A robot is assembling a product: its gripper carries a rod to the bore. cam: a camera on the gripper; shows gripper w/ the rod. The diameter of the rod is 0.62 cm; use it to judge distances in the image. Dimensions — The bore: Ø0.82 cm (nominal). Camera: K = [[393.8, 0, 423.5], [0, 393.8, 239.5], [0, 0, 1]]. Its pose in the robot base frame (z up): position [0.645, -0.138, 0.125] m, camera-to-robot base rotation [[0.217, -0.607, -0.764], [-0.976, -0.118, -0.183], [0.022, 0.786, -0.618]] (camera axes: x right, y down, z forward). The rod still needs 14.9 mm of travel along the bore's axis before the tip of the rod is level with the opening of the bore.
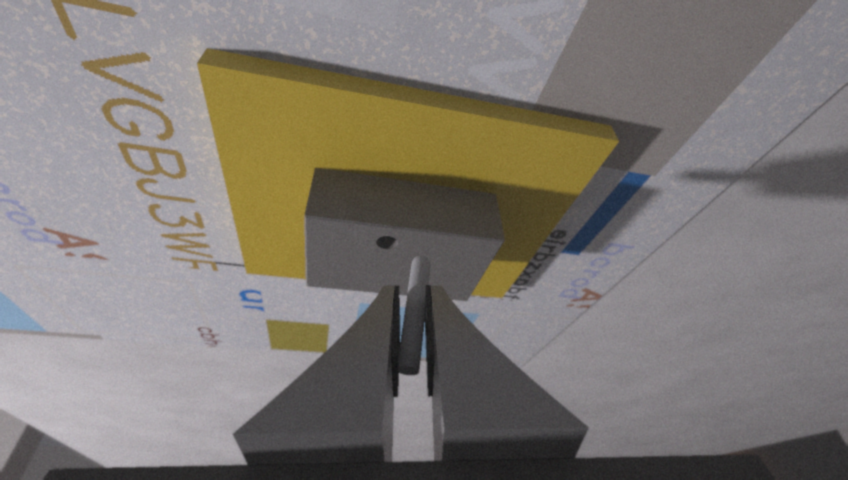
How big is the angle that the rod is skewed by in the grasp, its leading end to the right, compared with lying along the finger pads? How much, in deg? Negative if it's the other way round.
7
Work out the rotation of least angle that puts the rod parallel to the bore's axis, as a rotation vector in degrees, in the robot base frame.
[7, -1, 0]
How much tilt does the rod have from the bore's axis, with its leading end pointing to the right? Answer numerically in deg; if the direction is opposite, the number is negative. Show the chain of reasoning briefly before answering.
Leading end at x=422, y=257
30 mm back along its center line: x=411, y=341
If it were straight, that would be at x=424, y=343
The difference has a component of 12.7 px to the left
At about 3.56 px/mm, that's 12.7 / 3.56 = 3.6 mm
Its back end leans asin(3.6 / 30) = 7° that way, so its leading end points to the right
So: 7
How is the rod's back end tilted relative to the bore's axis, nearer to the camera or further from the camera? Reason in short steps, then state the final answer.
If it were straight, the rod would be seen about 54° from end-on
It's seen about 52° from end-on
Its back end leans 54 - 52 = 2° nearer to the camera, so its leading end points further from the camera
So: Nearer
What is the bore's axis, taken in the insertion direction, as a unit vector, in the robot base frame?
[0.00, 0.00, -1.00]
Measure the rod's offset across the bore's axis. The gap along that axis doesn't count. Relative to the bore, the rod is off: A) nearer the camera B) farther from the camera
A
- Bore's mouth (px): x=387, y=242
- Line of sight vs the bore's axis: 52°
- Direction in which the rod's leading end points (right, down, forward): [0.10, -0.76, 0.64]
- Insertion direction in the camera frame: [-0.02, -0.79, 0.62]
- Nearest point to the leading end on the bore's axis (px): x=385, y=276
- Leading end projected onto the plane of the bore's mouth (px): x=421, y=222
